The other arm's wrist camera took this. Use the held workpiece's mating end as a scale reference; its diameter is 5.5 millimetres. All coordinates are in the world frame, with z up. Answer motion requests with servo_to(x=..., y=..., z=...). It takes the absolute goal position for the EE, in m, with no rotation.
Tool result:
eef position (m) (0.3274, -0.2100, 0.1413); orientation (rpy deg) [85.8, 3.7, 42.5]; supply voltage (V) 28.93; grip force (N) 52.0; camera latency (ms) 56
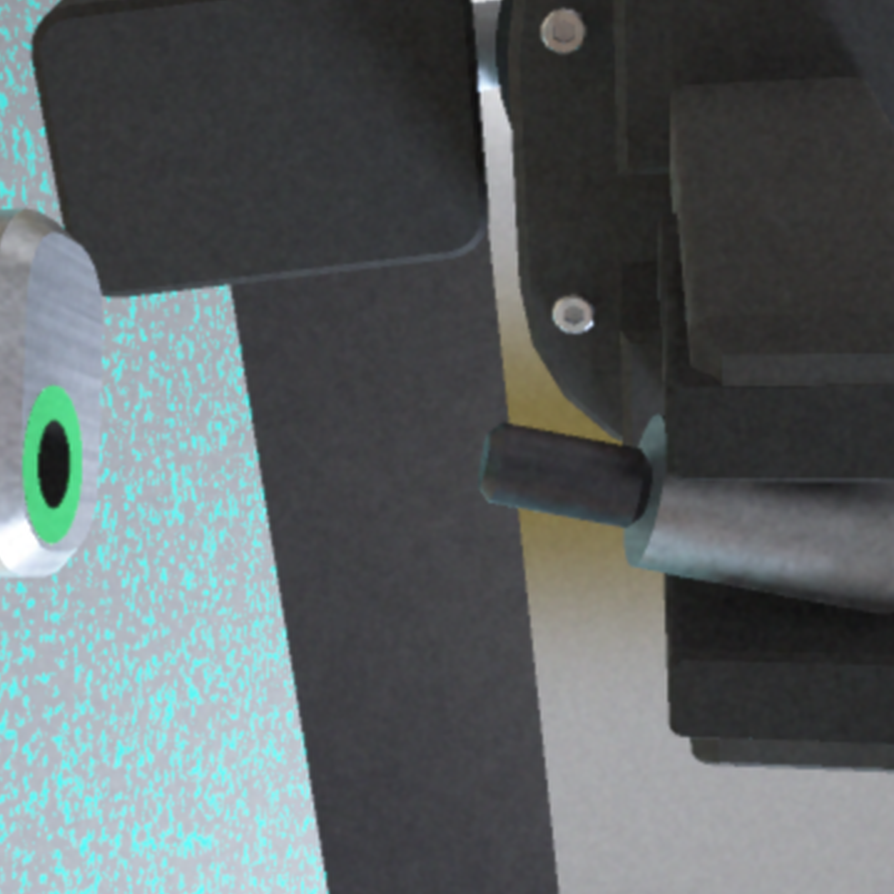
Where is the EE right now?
(0.3274, -0.2100, 0.1413)
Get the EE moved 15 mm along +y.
servo_to(x=0.3274, y=-0.1950, z=0.1413)
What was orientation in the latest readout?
[85.8, 3.7, 42.5]
